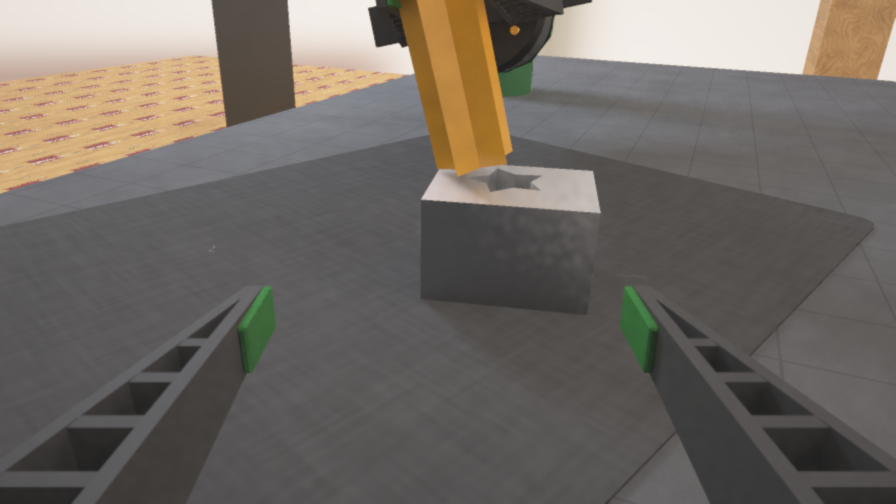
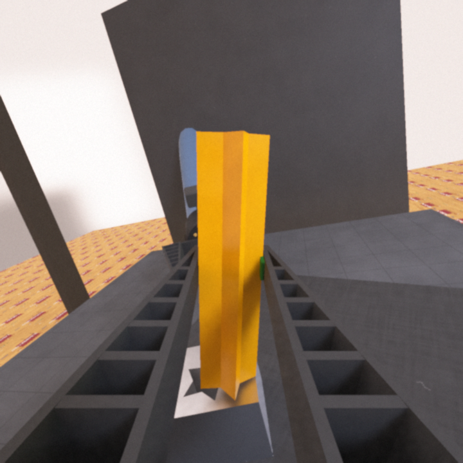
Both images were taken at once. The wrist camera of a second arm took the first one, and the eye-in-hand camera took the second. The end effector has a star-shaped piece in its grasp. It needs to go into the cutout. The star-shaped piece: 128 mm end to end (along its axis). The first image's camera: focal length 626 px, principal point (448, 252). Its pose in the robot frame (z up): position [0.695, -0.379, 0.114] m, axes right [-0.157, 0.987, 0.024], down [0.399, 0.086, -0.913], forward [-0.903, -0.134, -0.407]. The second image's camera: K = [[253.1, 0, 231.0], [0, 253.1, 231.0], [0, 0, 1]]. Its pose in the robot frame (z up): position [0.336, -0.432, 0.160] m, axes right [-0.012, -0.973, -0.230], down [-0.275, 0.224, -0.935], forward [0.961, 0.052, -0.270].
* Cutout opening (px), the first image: (507, 180)
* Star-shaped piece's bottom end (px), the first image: (476, 162)
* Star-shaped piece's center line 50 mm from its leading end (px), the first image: (449, 34)
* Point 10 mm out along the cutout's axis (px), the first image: (508, 155)
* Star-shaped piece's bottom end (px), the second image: (226, 374)
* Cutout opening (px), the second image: (207, 377)
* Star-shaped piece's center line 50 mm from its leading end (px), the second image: (228, 296)
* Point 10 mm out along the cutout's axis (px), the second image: (203, 364)
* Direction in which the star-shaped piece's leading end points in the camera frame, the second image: [-0.02, 0.96, 0.27]
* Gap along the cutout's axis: 4.8 mm
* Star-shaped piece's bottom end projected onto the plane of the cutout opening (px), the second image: (228, 381)
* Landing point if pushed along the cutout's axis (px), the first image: (476, 174)
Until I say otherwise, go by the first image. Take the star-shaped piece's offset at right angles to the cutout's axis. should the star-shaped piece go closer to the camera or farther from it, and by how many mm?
closer to the camera, 6.2 mm
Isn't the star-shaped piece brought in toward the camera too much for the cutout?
No
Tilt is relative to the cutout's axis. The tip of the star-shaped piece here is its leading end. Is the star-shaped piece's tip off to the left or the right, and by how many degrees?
The right, 14.4°
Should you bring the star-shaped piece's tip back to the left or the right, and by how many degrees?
The left, 14.4°
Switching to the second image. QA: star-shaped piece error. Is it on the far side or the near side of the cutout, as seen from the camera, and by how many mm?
Near side, 8.6 mm
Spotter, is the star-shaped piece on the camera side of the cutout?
Yes
